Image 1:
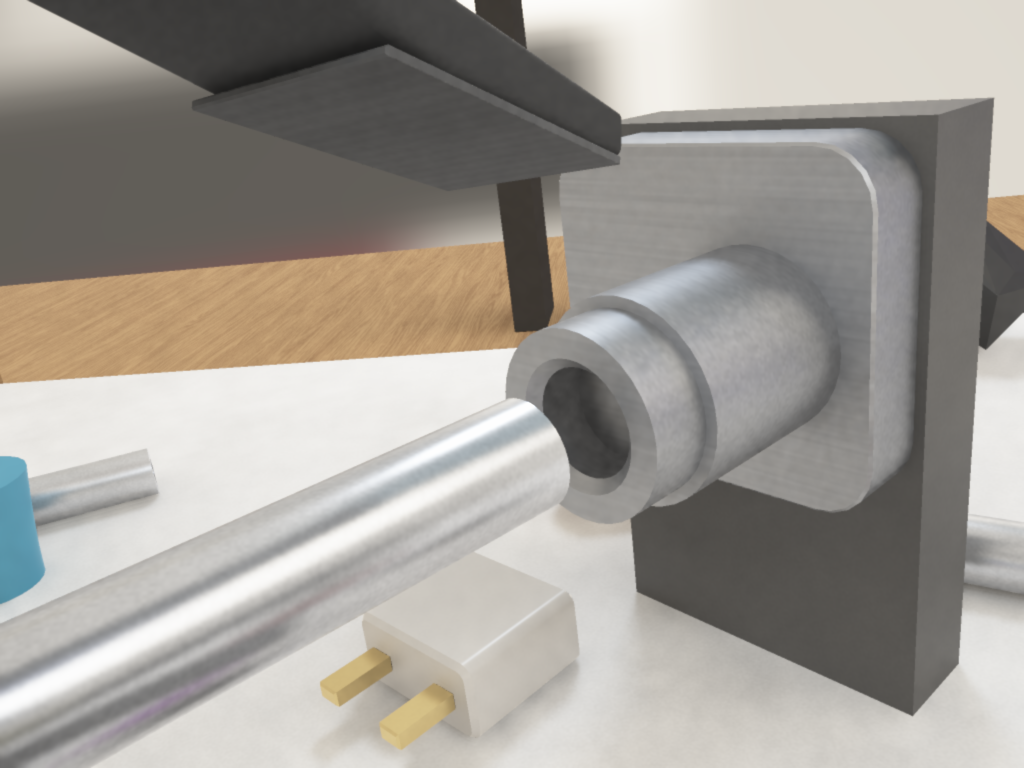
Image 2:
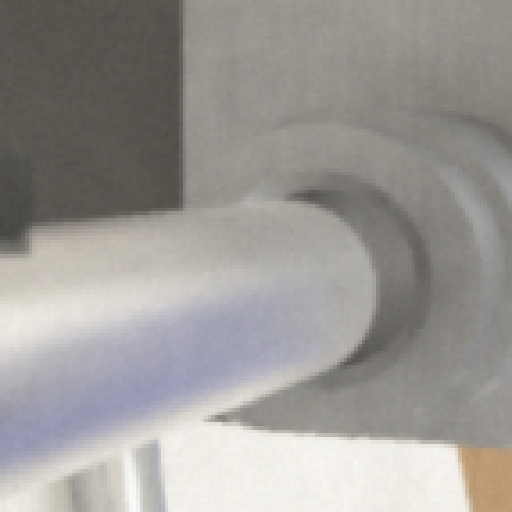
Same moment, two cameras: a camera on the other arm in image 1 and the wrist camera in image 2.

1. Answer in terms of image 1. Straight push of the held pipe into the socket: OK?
Yes. It's lined up and straight, so push it straight in.
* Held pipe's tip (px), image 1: (527, 453)
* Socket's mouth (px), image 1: (575, 427)
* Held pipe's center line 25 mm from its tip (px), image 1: (391, 522)
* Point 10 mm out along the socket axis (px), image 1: (529, 451)
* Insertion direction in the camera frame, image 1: [0.73, -0.32, 0.60]
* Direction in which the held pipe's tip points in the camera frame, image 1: [0.73, -0.32, 0.60]
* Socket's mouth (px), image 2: (318, 280)
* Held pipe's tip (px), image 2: (286, 288)
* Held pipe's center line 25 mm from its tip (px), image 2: (199, 310)
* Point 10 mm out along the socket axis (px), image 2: (289, 287)
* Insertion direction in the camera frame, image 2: [0.52, -0.03, 0.85]
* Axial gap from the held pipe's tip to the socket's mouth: 10.5 mm
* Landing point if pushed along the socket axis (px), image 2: (316, 281)
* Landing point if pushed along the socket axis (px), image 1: (576, 429)
